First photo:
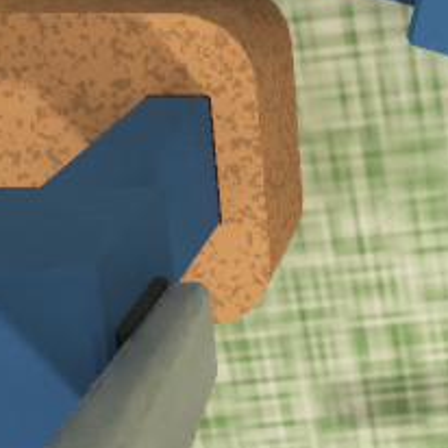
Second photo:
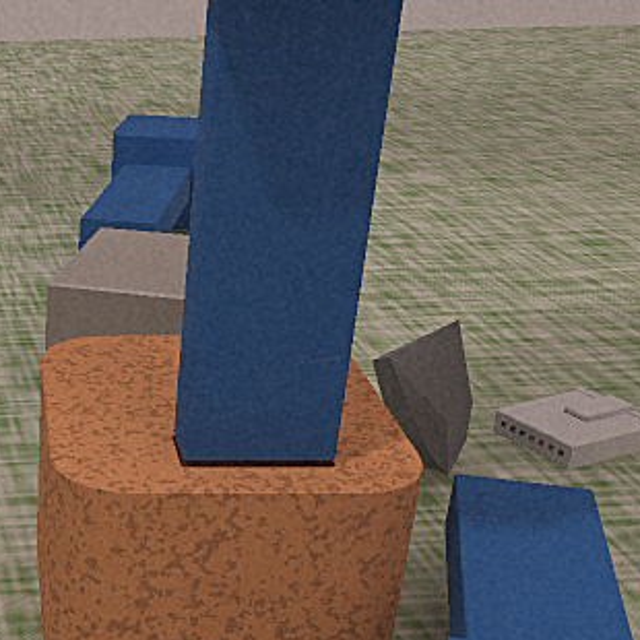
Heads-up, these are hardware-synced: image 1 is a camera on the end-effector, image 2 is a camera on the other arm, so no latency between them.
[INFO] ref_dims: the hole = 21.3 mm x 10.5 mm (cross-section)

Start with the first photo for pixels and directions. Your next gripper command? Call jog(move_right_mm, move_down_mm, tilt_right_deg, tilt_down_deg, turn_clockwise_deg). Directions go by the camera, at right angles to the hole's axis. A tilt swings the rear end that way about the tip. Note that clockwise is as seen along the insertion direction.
jog(0.0, 0.0, 0, 0, 0)
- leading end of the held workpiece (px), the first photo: (182, 162)
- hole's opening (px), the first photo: (183, 160)
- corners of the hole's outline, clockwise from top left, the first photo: (144, 94), (210, 94), (222, 224), (158, 224)
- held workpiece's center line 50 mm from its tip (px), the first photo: (90, 265)
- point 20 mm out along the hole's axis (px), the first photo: (152, 196)
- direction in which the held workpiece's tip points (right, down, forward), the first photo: [0.00, -0.39, 0.92]
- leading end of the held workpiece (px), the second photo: (252, 444)
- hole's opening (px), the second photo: (251, 450)
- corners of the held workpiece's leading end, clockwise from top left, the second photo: (173, 429), (319, 429), (336, 460), (182, 460)
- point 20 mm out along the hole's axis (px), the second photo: (267, 316)
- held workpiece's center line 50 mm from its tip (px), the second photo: (294, 73)
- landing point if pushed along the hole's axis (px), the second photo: (251, 450)
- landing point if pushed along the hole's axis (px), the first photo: (183, 160)
